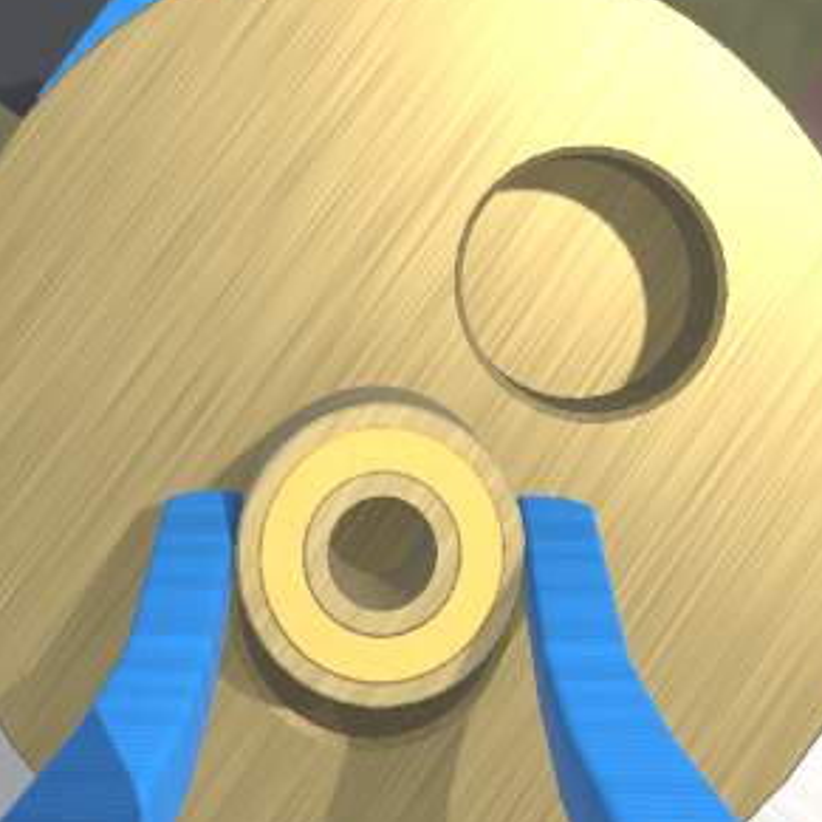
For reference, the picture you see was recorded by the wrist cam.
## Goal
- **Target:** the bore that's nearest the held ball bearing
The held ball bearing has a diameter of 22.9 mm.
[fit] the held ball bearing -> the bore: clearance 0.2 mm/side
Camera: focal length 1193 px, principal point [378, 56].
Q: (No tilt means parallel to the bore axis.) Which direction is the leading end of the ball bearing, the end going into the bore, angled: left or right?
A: left

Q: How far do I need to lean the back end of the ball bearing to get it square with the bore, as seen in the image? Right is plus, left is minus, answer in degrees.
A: -3.7°

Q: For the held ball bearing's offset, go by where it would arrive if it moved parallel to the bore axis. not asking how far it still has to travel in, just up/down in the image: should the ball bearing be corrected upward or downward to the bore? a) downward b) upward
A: a

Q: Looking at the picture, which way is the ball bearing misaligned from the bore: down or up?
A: Up
